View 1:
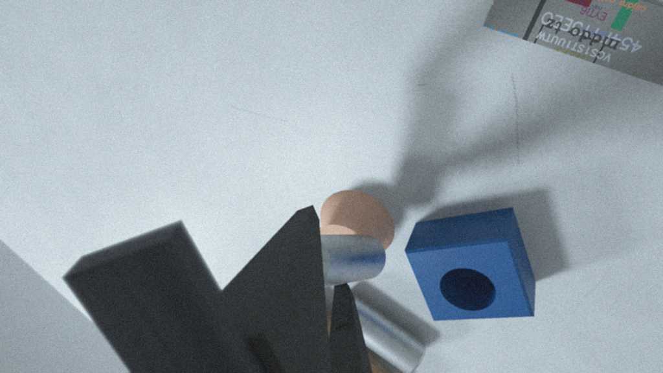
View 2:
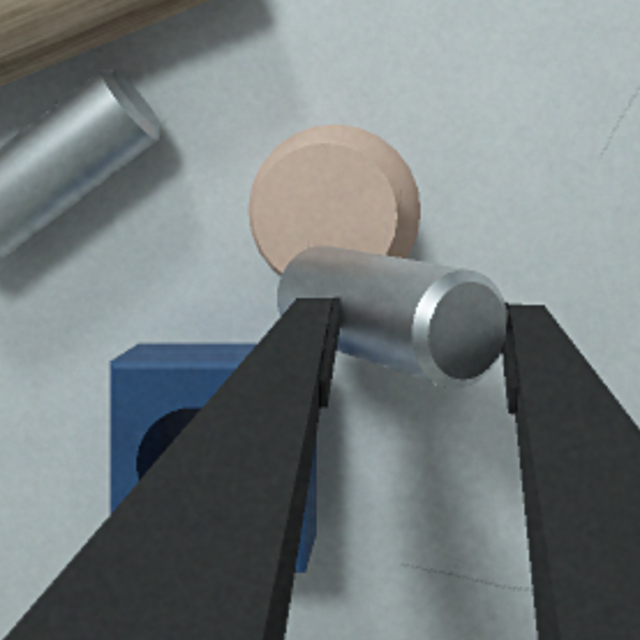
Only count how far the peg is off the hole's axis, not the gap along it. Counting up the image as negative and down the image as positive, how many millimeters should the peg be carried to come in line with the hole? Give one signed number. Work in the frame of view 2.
+34.2 mm
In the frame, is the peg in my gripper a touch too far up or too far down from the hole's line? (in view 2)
up
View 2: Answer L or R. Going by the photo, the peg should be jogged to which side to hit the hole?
L
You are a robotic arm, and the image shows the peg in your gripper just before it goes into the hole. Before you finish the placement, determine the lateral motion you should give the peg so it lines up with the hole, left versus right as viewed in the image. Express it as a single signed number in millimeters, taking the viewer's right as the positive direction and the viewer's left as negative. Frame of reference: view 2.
-24.7 mm
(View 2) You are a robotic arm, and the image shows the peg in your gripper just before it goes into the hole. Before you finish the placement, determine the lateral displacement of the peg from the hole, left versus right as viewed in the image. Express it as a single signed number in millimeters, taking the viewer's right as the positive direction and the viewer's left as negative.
+24.7 mm
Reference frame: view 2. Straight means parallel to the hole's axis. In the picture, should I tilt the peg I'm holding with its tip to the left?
No
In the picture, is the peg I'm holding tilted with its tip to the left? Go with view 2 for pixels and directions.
Yes
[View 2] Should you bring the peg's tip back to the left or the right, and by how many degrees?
The right, 35°
